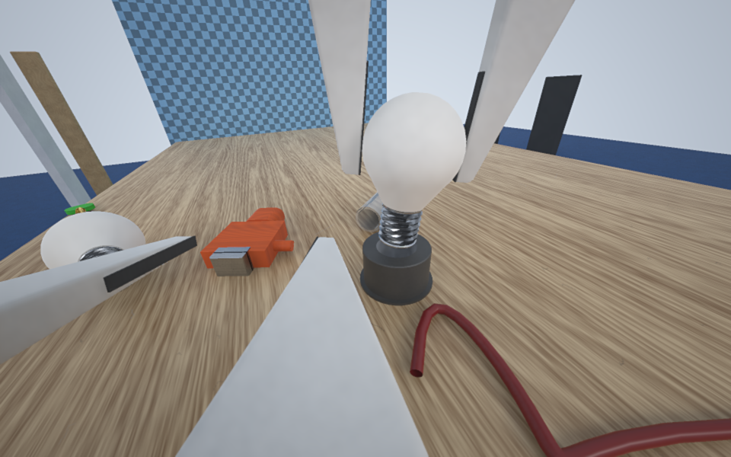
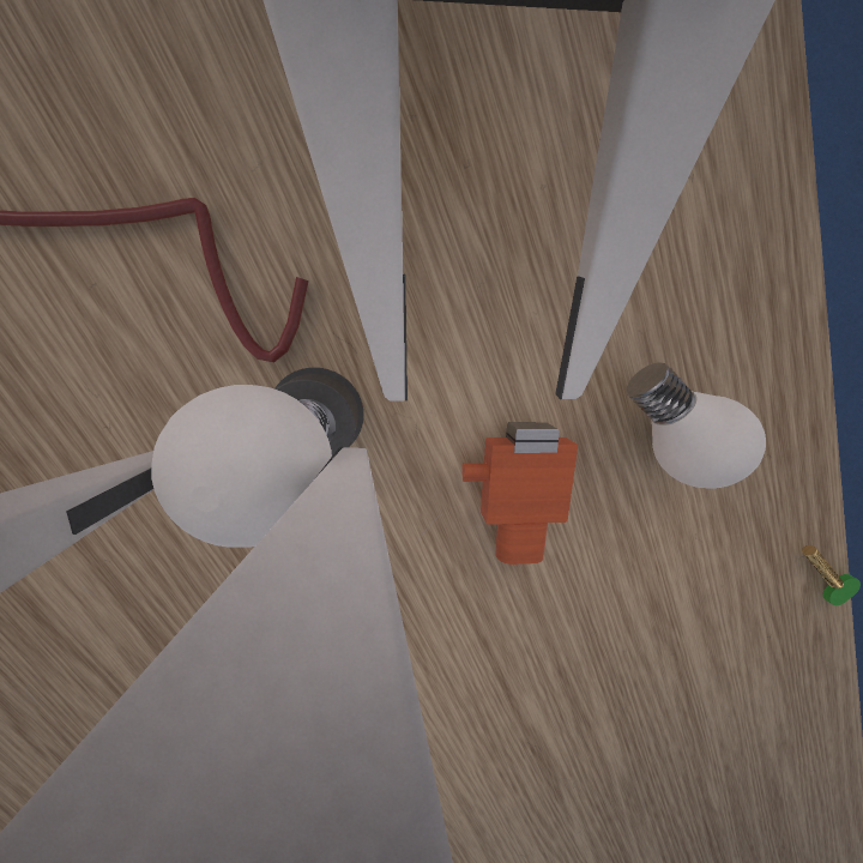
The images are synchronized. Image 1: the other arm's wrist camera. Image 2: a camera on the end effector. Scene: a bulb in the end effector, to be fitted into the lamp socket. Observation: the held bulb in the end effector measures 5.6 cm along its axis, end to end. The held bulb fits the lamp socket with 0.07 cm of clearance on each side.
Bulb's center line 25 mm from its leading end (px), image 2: (273, 446)
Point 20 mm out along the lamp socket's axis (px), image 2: (294, 443)

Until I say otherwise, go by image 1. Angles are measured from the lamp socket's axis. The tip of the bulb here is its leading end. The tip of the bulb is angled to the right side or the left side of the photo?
It is angled to the left side.

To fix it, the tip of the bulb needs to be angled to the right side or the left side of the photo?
It needs to be angled to the right side.
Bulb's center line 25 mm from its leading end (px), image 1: (406, 184)
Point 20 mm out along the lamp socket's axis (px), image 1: (397, 205)
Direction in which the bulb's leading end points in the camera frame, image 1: [-0.07, 0.87, 0.48]
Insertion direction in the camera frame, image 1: [0.04, 0.87, 0.49]

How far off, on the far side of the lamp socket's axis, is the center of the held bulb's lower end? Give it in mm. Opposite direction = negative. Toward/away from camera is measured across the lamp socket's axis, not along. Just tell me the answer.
-2
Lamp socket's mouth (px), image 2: (307, 425)
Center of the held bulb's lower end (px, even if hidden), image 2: (304, 423)
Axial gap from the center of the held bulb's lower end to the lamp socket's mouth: 5 mm

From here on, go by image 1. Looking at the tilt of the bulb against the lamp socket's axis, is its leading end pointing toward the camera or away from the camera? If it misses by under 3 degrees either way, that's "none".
none

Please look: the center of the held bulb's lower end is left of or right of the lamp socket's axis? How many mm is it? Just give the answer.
0 mm
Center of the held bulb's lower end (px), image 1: (397, 238)

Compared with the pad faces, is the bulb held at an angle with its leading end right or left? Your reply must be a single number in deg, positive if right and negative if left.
0
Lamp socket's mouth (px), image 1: (396, 245)
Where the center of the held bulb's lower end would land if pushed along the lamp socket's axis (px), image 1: (396, 248)
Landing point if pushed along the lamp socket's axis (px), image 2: (307, 419)
